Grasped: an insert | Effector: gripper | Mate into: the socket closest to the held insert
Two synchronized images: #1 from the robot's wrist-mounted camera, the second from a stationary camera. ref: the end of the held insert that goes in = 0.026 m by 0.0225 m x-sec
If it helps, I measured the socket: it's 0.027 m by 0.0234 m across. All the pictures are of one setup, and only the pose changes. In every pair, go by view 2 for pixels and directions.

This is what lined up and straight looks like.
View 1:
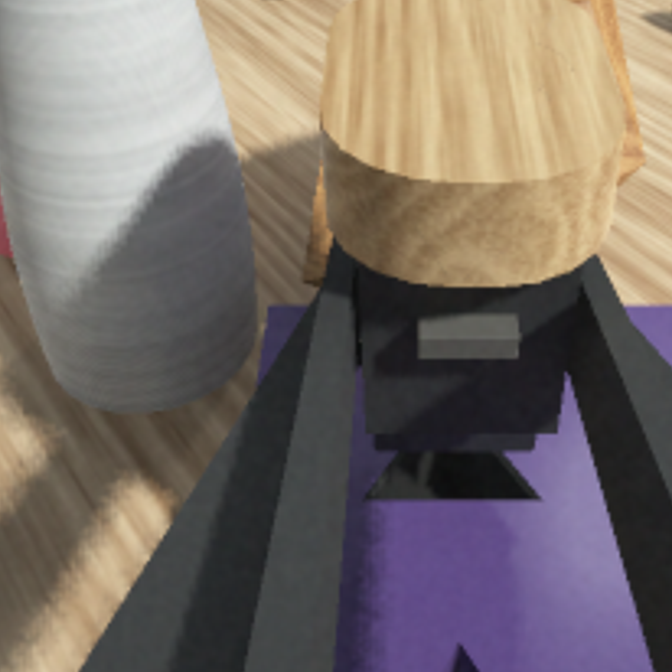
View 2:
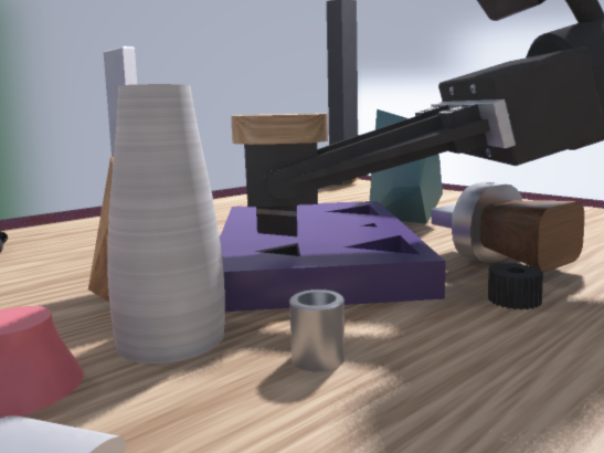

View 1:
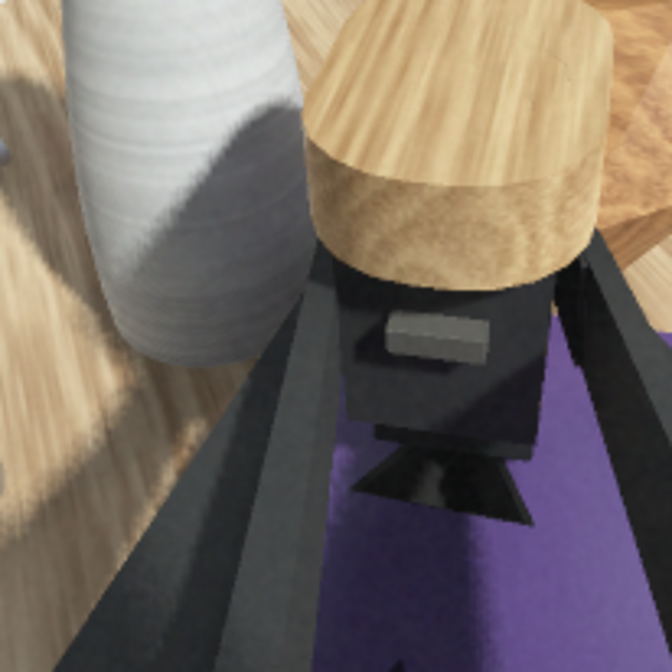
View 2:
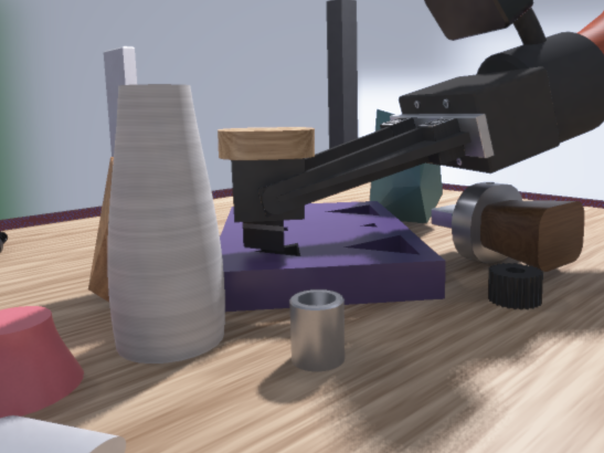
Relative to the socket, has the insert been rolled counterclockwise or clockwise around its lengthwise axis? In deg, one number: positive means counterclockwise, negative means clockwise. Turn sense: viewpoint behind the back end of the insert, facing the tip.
2
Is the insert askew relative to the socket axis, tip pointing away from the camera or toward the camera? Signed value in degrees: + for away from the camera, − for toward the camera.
1
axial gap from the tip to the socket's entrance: 3 mm

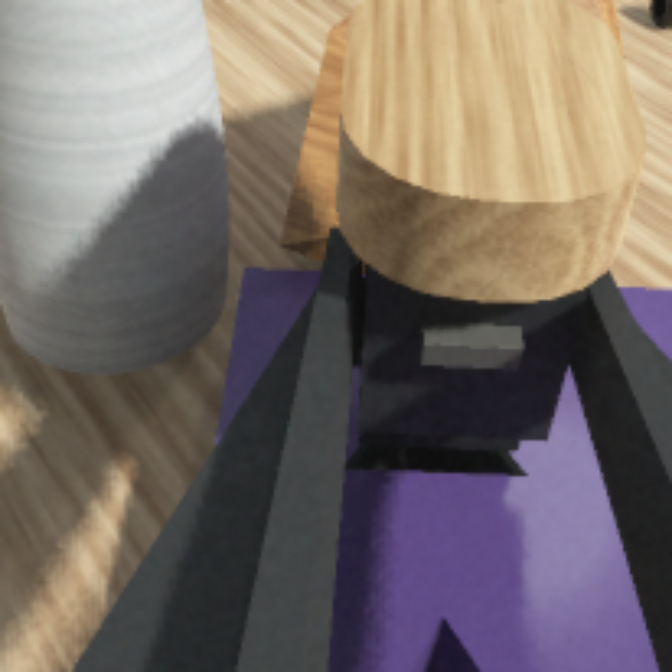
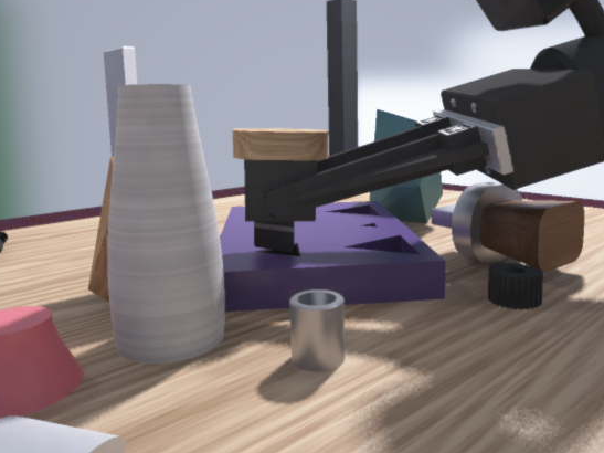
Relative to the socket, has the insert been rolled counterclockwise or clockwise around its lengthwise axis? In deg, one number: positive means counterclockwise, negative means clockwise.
-1
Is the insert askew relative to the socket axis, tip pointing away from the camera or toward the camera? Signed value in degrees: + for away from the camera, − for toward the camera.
0
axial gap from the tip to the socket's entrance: 2 mm
